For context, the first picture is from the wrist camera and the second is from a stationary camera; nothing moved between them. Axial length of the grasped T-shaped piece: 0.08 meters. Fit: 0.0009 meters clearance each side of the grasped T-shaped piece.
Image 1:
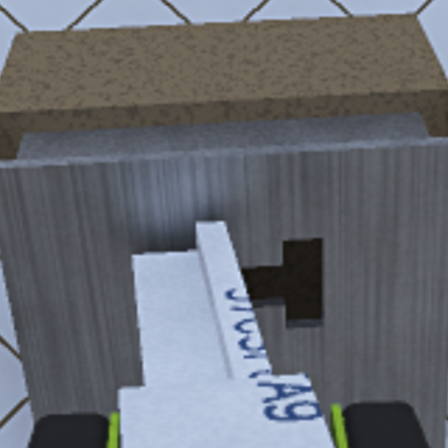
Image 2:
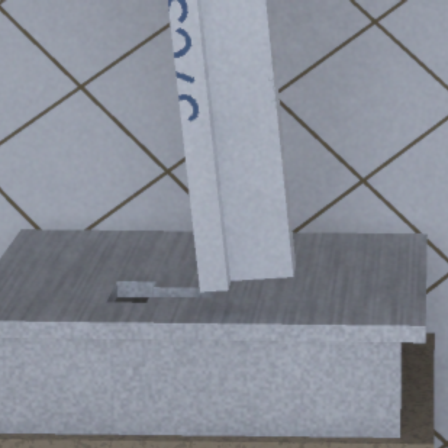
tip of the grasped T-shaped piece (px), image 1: (180, 268)
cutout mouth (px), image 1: (273, 286)
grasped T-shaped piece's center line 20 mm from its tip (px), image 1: (190, 323)
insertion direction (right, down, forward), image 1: [-0.08, -0.60, 0.79]
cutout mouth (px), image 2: (162, 292)
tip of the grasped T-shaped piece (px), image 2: (249, 273)
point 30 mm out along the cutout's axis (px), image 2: (160, 93)
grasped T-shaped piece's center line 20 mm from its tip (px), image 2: (236, 144)
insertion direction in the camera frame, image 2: [-0.01, 0.97, 0.22]
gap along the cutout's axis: 4 mm
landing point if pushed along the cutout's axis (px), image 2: (249, 301)
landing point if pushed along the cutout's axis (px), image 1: (180, 254)

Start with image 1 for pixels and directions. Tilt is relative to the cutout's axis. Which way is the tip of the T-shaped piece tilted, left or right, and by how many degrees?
Left, 5 degrees

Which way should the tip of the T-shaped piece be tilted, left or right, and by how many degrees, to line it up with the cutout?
Right, 5 degrees

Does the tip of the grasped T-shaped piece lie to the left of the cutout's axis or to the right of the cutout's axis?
left

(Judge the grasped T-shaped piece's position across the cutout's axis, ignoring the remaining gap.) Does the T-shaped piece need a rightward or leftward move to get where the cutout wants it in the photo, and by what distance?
Rightward, 14 mm

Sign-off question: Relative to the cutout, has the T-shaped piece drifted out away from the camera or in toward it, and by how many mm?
In toward the camera, 6 mm

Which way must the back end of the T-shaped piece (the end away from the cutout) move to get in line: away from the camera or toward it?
Away from the camera
